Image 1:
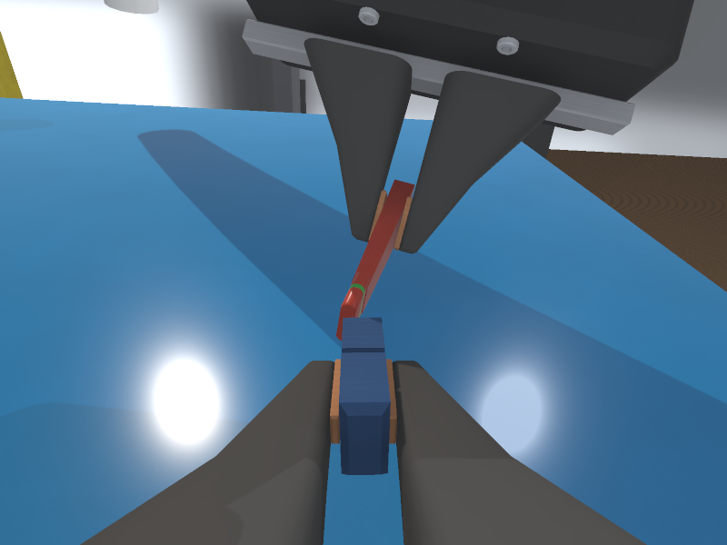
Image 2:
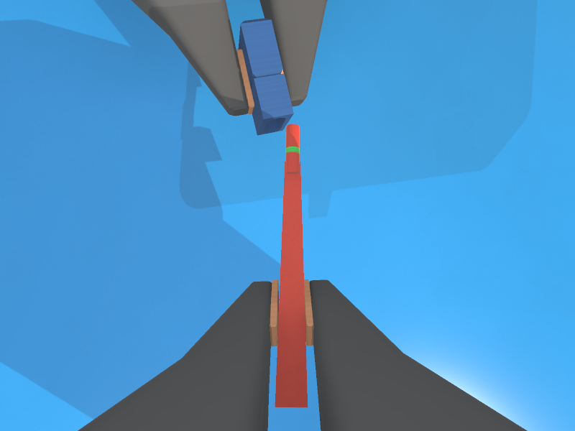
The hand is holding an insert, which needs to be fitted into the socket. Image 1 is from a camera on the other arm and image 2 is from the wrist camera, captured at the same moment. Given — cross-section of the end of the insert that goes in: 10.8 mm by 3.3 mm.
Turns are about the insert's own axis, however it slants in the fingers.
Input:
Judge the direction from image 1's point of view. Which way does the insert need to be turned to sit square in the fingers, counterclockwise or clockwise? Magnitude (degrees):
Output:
0 deg

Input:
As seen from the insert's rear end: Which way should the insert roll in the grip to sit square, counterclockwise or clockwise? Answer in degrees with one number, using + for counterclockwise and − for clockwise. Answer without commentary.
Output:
0
